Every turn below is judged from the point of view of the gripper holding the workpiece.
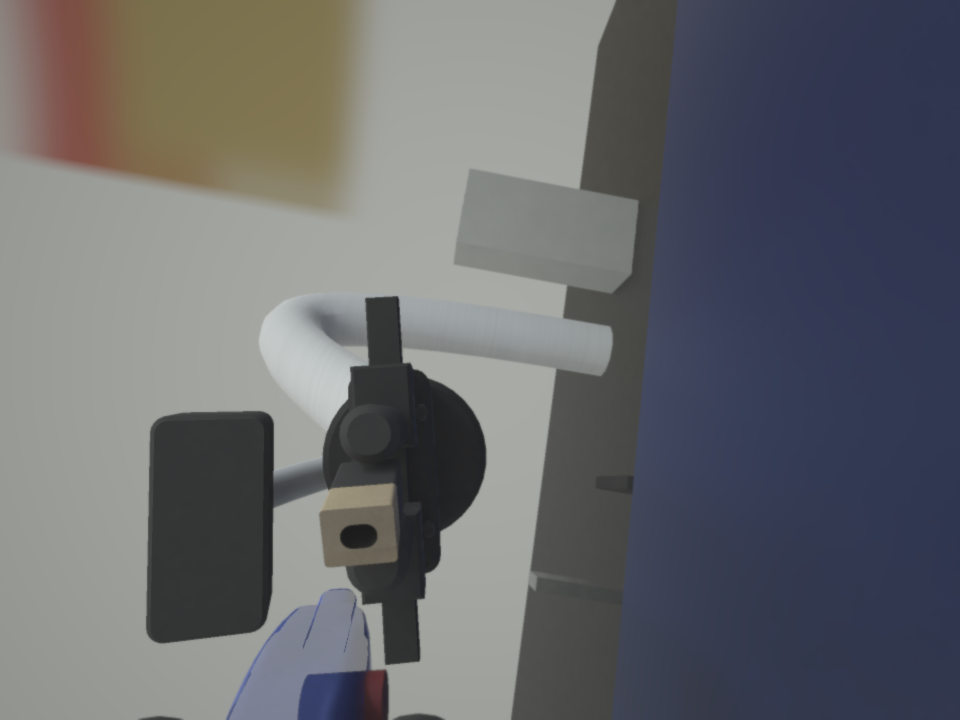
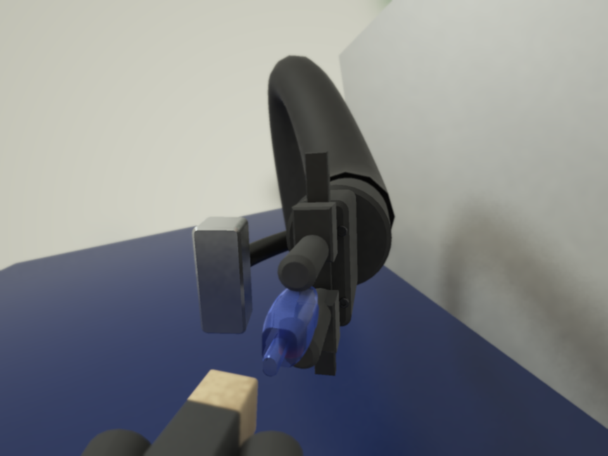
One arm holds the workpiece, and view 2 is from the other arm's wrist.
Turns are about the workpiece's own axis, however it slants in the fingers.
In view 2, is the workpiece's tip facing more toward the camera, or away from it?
Toward

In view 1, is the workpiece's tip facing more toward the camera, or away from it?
Away

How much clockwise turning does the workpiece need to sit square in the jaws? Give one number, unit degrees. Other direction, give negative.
+5
